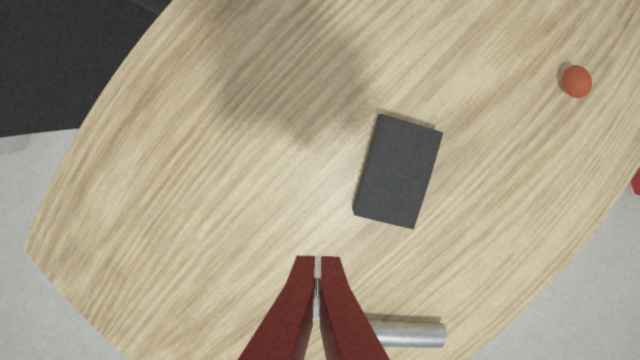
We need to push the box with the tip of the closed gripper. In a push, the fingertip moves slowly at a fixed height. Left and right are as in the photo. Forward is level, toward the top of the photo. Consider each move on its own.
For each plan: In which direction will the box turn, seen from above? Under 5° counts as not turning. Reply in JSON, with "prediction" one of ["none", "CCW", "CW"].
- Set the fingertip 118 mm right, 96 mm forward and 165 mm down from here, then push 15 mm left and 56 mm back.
{"prediction": "CW"}
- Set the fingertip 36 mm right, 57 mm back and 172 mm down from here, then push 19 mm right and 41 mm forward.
{"prediction": "none"}
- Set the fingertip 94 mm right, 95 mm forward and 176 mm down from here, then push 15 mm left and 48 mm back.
{"prediction": "none"}
